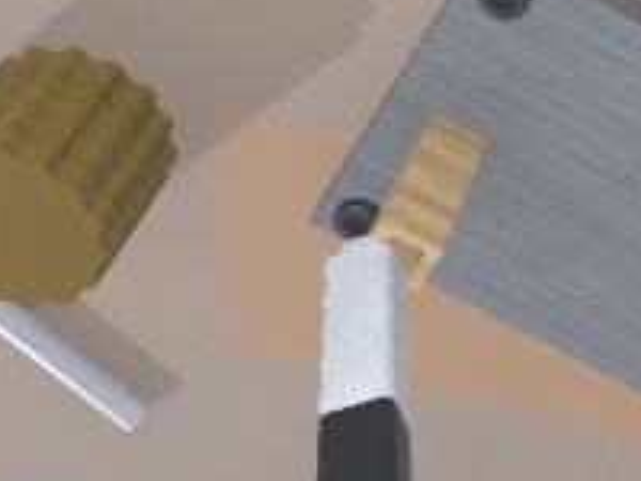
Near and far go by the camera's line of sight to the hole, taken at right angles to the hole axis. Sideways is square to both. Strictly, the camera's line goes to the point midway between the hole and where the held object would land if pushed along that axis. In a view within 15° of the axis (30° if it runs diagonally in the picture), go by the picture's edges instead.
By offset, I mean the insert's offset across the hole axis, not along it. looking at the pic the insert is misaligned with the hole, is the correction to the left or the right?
to the right
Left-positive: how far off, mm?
4.1 mm
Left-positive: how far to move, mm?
-4.1 mm
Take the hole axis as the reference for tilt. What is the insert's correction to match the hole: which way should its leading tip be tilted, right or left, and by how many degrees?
Right, 14.0 degrees
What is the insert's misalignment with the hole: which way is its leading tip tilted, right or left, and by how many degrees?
Left, 14.0 degrees
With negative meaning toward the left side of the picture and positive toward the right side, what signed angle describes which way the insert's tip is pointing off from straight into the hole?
-14.0°
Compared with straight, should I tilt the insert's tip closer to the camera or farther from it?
Closer to the camera.
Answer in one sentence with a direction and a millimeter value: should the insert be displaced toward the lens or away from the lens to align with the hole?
It should be displaced 5.3 mm away from the lens.
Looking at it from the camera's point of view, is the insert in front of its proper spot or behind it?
front
